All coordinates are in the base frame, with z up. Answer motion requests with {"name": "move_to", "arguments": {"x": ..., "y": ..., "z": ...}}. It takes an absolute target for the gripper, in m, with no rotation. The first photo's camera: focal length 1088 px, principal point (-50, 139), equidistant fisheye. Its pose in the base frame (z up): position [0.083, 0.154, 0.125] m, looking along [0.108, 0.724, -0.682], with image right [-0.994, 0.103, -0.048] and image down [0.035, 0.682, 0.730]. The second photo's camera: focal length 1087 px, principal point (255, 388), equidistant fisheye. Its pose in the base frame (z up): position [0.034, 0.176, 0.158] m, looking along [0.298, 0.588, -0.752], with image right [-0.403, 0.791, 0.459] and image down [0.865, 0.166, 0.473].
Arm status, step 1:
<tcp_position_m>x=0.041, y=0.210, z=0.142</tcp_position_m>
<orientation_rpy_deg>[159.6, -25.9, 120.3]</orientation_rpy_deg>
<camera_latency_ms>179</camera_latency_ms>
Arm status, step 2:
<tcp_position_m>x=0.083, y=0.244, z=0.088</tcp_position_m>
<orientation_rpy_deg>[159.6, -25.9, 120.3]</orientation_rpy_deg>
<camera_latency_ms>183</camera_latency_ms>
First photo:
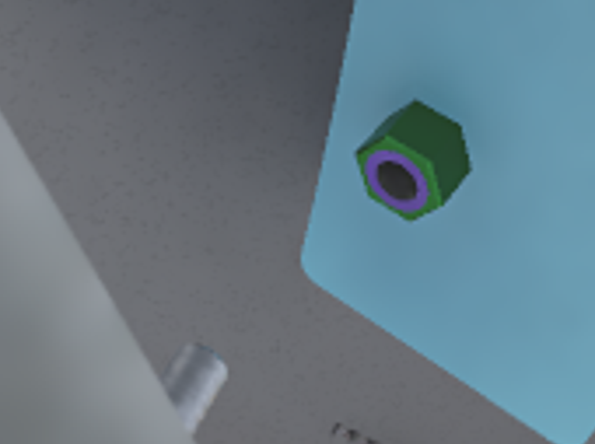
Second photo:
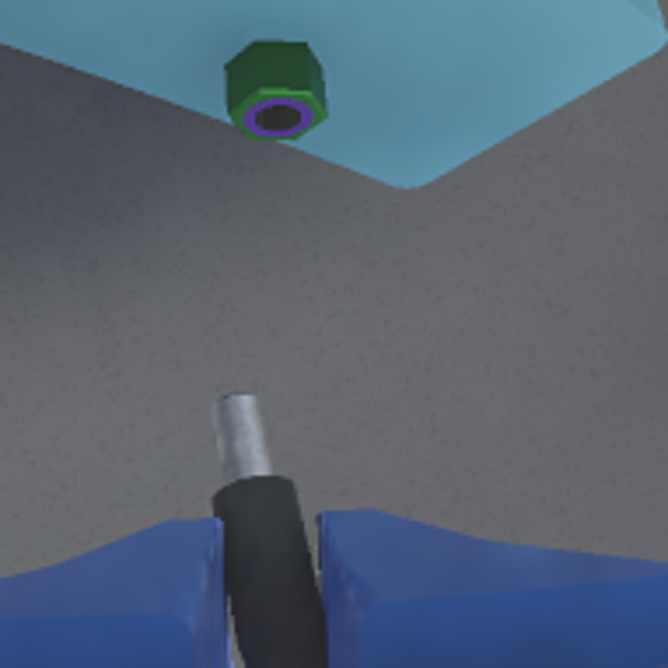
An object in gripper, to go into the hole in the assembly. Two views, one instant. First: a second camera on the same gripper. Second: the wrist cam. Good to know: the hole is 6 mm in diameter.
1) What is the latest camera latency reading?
183 ms

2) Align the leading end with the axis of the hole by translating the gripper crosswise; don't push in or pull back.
{"name": "move_to", "arguments": {"x": 0.083, "y": 0.253, "z": 0.088}}
